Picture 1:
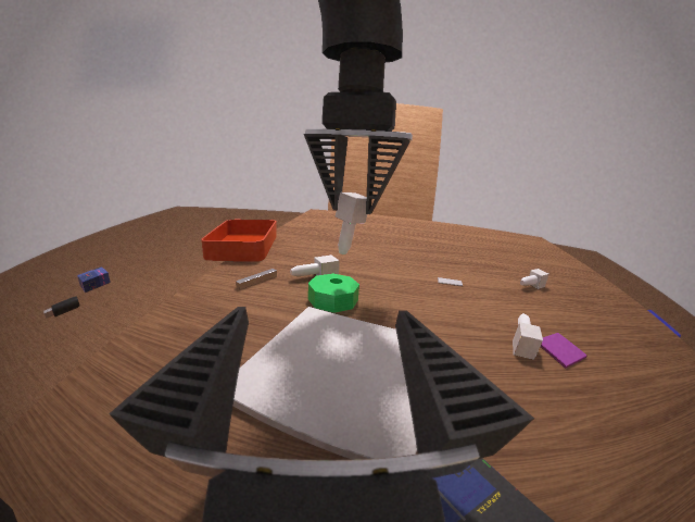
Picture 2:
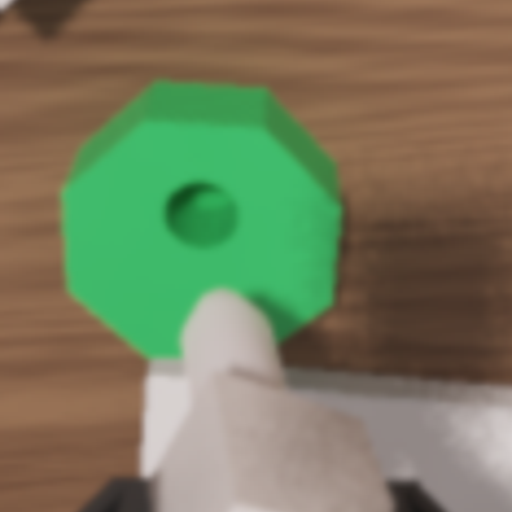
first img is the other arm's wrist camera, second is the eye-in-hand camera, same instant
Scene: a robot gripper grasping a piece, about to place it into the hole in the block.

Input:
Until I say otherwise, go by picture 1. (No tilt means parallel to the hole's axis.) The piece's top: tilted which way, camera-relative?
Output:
Toward the camera.

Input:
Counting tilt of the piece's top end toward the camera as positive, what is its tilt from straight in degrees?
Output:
2°

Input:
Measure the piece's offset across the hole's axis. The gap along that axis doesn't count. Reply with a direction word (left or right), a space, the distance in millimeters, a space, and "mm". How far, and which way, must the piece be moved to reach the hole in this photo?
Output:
left 5.3 mm

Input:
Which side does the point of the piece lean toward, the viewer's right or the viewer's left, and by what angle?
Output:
The viewer's left, 9°

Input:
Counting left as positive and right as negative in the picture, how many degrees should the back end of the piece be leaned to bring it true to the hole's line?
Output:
9°

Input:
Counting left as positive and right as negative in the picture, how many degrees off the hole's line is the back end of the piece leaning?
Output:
-9°
